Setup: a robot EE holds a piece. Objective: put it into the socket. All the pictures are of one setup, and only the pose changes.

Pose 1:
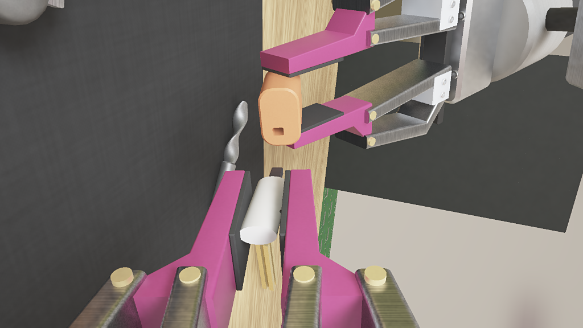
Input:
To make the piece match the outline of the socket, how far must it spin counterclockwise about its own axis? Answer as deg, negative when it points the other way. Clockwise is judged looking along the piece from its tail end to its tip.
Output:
1

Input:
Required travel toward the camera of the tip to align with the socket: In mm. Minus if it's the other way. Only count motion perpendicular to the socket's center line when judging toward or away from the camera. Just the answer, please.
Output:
2.2

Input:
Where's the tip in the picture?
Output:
(277, 171)

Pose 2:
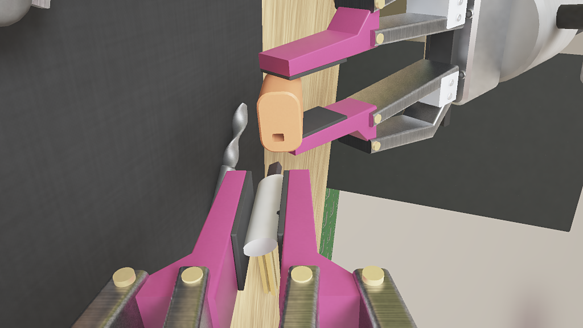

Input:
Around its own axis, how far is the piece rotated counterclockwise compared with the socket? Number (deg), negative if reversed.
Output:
24

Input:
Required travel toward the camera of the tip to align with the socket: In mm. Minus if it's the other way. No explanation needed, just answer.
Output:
2.4

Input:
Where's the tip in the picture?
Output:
(275, 166)

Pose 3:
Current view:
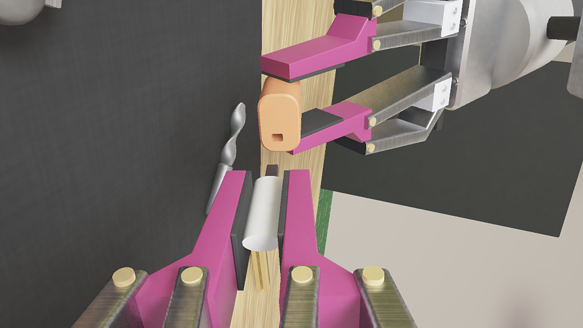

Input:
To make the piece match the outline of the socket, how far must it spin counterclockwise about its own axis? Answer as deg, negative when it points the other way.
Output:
0

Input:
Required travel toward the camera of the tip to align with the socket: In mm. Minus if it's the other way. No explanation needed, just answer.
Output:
0.0

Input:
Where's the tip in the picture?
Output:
(272, 167)

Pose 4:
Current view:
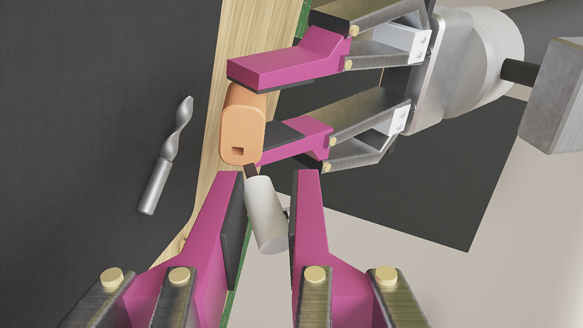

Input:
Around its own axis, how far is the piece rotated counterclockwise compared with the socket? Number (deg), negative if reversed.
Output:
16

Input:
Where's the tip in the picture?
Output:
(249, 166)

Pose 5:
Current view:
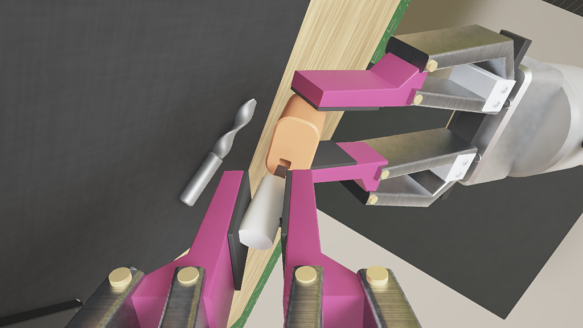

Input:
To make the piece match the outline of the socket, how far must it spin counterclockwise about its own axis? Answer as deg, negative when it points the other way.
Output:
0

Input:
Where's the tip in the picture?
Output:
(282, 169)

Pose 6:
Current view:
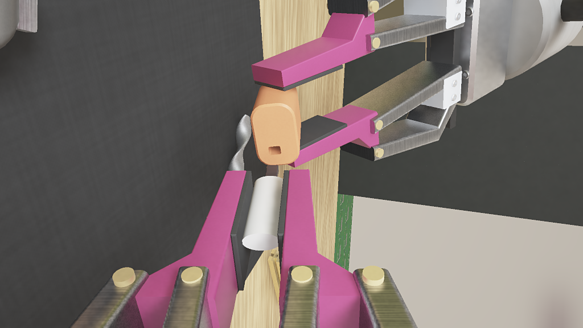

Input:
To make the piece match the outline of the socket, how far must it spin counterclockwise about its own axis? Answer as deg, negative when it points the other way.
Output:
5

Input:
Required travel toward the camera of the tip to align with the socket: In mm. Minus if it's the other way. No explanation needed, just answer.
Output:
1.5

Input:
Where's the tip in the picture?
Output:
(272, 168)

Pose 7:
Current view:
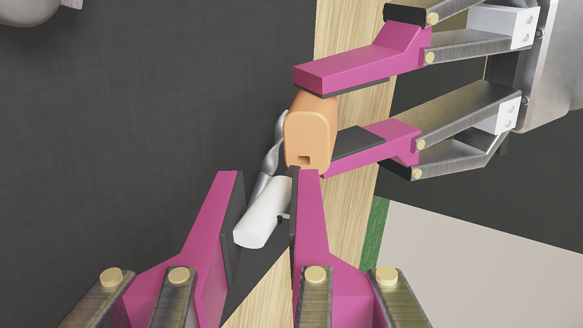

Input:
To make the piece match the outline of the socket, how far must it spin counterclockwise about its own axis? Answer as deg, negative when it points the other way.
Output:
2

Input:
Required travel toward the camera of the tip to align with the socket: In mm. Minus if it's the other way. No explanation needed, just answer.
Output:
2.5

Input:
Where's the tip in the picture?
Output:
(295, 168)

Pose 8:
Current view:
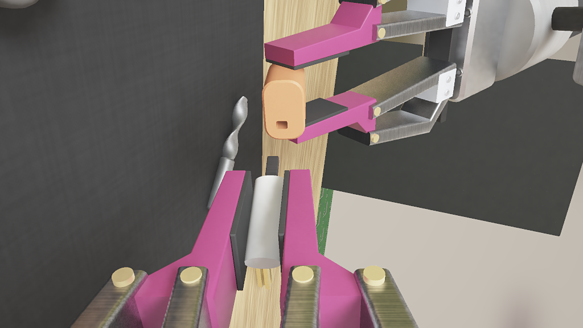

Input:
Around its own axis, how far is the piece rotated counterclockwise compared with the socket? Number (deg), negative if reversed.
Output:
0

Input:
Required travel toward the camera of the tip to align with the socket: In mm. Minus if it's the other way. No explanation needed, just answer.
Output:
1.1

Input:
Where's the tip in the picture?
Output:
(273, 158)
